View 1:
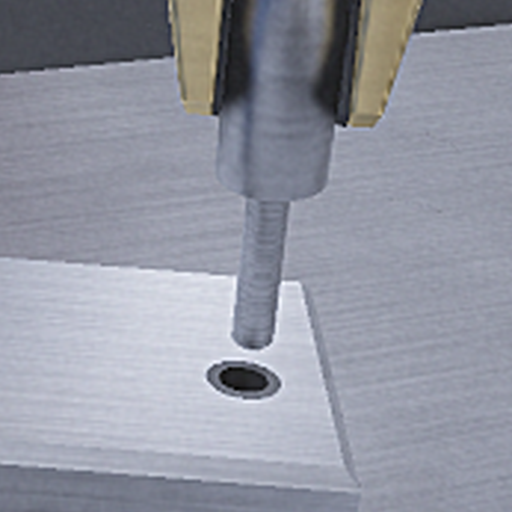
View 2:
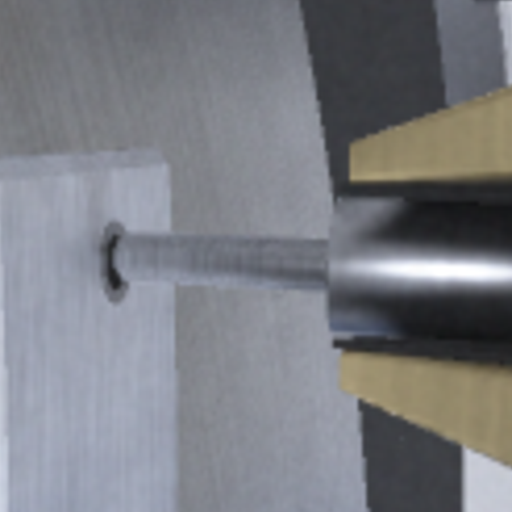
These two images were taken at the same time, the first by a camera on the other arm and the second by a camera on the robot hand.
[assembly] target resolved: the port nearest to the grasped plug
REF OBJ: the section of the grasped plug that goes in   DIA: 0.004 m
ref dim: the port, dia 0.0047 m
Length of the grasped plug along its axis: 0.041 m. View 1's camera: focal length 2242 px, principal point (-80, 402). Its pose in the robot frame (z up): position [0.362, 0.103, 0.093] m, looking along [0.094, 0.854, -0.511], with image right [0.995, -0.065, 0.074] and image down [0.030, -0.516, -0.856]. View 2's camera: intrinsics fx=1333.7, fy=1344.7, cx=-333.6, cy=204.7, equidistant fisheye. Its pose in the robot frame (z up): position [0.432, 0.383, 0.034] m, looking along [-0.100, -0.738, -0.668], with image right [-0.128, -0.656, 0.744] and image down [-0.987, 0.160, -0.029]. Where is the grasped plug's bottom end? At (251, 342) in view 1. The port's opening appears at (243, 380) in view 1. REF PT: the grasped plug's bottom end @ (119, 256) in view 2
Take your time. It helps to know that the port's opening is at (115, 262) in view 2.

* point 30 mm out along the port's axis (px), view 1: (294, 80)
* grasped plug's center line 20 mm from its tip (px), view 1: (273, 154)
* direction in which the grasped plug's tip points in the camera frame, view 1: [-0.01, 0.82, 0.57]
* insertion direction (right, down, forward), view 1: [-0.07, 0.86, 0.51]
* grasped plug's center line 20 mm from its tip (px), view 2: (362, 266)
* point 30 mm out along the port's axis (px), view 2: (468, 257)
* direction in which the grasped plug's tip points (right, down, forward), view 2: [-0.79, -0.03, 0.61]
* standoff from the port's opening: 2 mm
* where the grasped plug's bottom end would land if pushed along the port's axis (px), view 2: (97, 256)
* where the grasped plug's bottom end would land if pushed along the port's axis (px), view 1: (248, 360)
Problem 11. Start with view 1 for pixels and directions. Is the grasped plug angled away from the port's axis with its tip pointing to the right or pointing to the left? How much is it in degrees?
3° right
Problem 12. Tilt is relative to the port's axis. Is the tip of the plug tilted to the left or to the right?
The tip is tilted to the right.
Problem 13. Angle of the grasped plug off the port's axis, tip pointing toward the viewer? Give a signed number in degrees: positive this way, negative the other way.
-4
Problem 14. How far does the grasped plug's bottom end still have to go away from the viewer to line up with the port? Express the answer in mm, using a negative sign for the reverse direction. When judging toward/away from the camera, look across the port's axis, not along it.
-4
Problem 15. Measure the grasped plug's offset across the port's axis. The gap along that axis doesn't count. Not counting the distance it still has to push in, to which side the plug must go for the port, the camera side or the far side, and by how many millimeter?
To the camera side, 4 mm.
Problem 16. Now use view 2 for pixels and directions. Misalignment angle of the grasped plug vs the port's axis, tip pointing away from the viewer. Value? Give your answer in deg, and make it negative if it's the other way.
-4
